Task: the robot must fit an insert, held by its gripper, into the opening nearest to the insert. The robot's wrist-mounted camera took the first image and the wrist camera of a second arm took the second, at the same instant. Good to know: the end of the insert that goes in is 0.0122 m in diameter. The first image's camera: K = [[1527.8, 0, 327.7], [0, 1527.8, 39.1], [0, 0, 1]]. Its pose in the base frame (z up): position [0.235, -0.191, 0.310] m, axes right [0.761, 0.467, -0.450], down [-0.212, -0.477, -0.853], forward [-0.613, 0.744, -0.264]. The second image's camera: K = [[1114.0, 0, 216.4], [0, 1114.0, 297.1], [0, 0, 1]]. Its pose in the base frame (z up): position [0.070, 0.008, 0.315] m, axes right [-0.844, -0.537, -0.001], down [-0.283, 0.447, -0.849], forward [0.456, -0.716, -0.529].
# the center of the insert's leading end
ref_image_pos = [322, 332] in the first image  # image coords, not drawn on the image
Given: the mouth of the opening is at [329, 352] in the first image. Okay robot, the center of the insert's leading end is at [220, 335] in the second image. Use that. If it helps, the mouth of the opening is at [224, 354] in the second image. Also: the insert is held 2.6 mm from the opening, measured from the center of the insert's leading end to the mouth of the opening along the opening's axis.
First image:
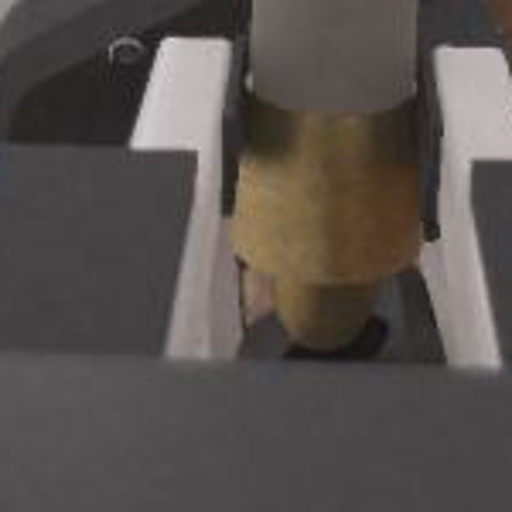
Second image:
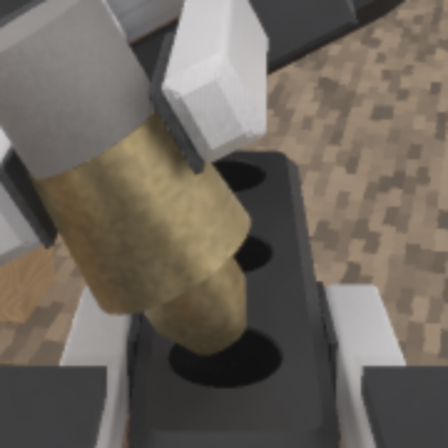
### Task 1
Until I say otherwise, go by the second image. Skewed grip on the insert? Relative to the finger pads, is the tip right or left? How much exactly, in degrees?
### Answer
0°

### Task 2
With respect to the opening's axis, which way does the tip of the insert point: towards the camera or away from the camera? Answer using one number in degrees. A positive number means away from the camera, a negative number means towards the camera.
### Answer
-2

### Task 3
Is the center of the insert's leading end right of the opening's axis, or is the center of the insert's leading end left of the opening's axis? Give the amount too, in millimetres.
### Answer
Left, 1 mm

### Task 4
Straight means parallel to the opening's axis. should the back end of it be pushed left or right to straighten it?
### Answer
right

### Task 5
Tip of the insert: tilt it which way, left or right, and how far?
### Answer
29° to the left
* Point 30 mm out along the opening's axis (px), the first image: [196, 121]
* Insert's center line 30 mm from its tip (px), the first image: [332, 69]
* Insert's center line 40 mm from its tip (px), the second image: [37, 43]
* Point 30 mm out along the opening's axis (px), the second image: [225, 118]
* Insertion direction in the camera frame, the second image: [0.00, 0.87, 0.50]
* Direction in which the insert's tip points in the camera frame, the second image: [0.48, 0.78, 0.41]
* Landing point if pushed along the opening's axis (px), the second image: [220, 354]
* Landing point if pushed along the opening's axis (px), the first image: [333, 351]
